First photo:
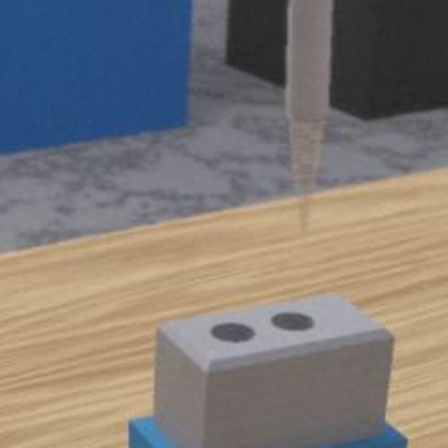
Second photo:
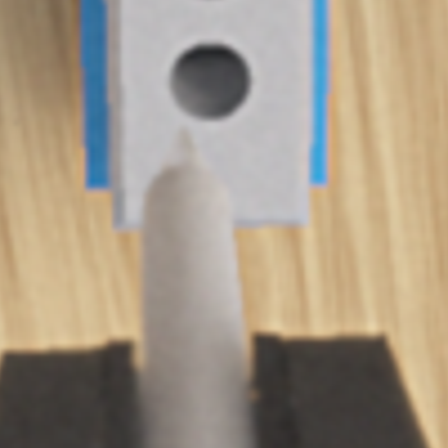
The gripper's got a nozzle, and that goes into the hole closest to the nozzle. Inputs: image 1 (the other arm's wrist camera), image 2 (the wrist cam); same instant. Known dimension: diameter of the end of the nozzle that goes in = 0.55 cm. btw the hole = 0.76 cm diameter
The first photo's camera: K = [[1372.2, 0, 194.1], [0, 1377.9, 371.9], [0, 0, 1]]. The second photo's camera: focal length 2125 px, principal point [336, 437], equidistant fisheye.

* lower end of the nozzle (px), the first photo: [303, 229]
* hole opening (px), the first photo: [292, 321]
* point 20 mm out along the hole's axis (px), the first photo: [302, 209]
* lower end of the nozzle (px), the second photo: [182, 133]
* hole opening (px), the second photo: [210, 81]
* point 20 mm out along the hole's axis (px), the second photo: [216, 156]
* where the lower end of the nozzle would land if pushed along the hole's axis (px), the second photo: [180, 69]
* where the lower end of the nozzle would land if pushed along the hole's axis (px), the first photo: [294, 329]

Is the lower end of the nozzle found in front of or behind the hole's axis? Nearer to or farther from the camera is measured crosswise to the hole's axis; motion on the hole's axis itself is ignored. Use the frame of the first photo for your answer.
in front

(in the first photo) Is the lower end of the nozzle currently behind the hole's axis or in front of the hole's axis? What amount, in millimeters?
in front, 3 mm

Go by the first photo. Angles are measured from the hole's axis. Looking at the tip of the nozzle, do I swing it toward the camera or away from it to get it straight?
Toward

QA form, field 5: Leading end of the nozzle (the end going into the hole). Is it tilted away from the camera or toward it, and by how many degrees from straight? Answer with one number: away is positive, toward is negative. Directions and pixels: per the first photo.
2°

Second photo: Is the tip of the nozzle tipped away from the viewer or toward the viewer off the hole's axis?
away

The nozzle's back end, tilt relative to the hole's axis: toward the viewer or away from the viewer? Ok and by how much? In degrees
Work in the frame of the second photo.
toward, 4°
